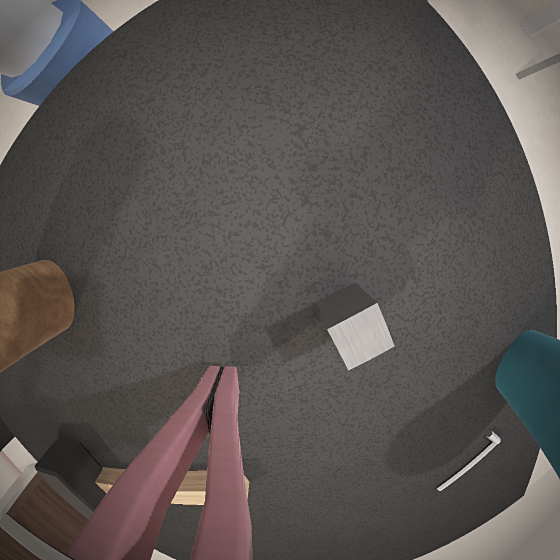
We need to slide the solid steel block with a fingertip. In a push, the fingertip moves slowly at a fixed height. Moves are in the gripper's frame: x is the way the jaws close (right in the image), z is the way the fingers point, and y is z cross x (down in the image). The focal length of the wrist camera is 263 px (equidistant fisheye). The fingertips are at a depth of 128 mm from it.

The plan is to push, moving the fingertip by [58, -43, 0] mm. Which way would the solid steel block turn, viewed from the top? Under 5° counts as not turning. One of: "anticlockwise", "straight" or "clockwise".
clockwise
